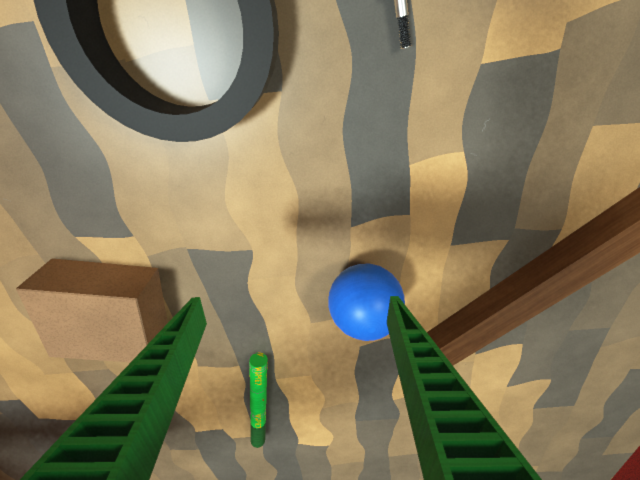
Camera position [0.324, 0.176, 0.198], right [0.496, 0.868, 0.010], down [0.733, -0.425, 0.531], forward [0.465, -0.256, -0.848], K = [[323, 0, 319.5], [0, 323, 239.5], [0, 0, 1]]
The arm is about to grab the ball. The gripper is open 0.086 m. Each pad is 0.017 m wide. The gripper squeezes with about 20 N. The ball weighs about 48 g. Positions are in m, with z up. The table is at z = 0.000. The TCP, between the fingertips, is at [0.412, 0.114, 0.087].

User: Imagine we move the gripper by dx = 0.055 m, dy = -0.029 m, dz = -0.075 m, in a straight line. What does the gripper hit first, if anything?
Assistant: The ball
